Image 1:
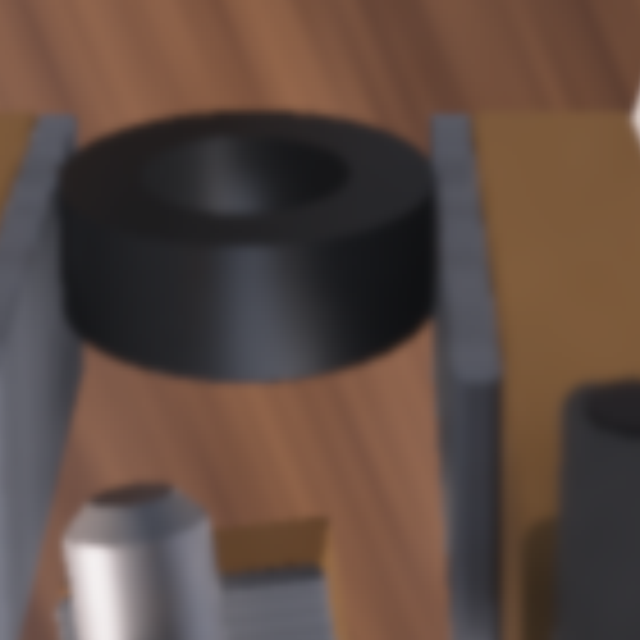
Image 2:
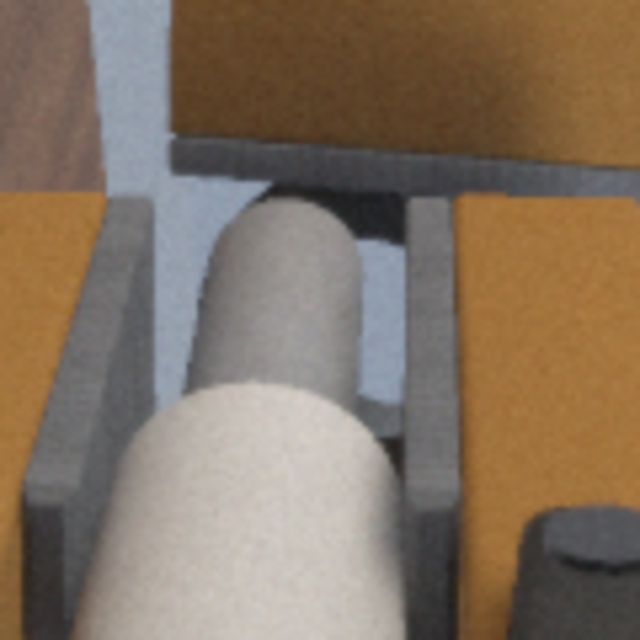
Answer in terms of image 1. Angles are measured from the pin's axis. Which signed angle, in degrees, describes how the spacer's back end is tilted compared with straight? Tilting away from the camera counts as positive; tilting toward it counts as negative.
-13.4°

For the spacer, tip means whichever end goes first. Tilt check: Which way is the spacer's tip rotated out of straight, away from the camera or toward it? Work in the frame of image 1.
The tip is rotated 13.4° away from the camera.

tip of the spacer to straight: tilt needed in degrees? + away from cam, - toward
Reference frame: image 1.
-13.4°

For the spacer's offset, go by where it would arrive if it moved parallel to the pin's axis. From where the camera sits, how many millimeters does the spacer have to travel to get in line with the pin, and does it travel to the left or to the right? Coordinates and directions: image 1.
8.2 mm, to the left

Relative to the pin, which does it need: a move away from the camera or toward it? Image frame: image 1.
away

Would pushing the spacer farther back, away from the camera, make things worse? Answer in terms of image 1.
No

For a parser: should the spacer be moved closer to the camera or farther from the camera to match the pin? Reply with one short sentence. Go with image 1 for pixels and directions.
It should be moved farther from the camera.

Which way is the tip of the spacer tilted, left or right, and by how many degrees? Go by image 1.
Left, 6.5 degrees
